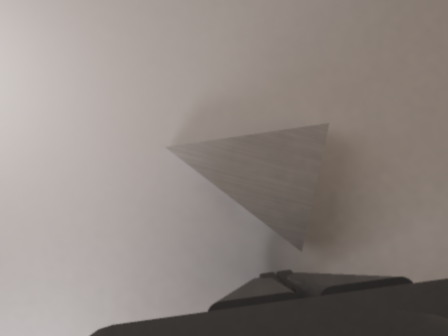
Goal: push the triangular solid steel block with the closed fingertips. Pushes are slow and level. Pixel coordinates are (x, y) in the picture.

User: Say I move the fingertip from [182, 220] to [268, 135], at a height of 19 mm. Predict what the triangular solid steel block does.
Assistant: It slides, and turns clockwise by about 60° (seen from above).
